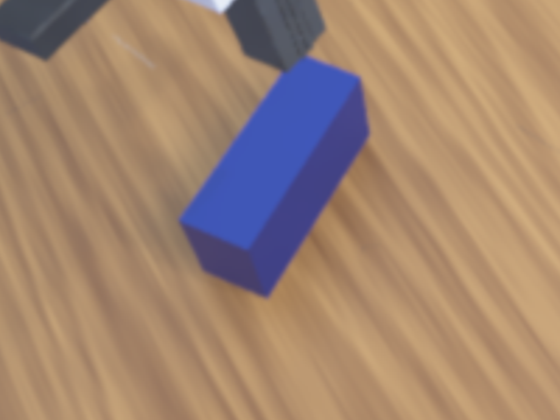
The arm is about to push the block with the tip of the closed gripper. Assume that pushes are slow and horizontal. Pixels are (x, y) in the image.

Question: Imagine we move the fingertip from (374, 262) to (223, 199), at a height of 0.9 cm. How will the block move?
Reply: It slides, and turns clockwise by about 55° (seen from above).
